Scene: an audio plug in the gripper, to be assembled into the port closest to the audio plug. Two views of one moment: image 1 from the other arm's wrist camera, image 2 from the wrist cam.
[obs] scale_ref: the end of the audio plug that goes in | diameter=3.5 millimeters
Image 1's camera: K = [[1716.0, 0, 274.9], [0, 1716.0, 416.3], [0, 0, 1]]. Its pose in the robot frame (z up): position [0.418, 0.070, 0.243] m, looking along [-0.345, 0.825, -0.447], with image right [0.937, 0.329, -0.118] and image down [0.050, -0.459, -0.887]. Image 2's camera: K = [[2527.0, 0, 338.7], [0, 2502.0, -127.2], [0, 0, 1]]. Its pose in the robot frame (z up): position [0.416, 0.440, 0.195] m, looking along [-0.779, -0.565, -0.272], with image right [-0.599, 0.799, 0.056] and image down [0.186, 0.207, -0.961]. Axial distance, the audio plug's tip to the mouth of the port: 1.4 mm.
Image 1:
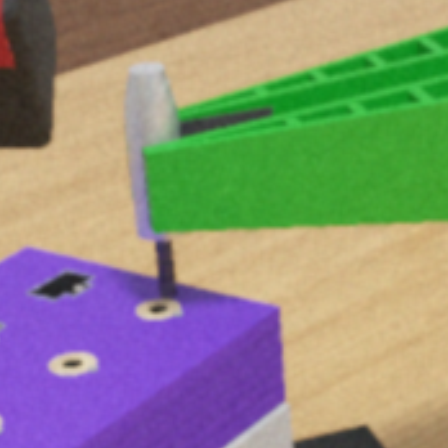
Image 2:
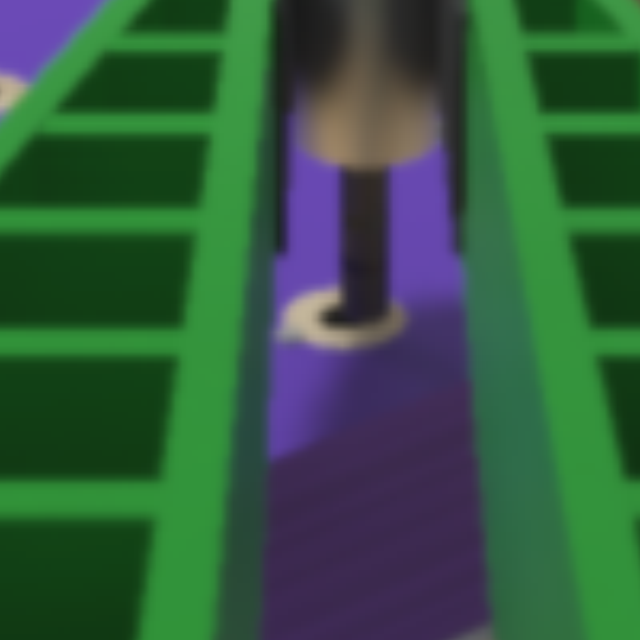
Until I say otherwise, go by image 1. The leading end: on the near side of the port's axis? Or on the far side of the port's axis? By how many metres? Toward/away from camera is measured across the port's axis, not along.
0.0019 m to the far side
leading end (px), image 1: [168, 297]
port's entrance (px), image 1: [158, 309]
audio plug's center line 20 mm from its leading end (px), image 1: [159, 201]
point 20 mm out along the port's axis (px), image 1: [148, 213]
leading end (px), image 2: [364, 318]
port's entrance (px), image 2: [344, 317]
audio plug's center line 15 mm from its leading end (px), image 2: [365, 123]
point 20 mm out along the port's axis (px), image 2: [344, 60]
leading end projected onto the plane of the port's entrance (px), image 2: [364, 335]
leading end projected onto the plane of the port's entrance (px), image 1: [169, 304]
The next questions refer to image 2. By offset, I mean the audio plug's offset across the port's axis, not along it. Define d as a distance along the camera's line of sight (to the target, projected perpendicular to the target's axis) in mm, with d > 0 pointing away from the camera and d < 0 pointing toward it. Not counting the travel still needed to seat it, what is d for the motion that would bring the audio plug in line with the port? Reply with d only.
2.6
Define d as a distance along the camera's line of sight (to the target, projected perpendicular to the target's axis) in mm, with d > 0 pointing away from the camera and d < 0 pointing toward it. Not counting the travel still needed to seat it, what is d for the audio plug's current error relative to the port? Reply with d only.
-2.6
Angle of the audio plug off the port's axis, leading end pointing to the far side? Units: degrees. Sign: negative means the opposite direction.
0
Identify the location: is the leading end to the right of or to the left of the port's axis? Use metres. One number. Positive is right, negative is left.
+0.0014
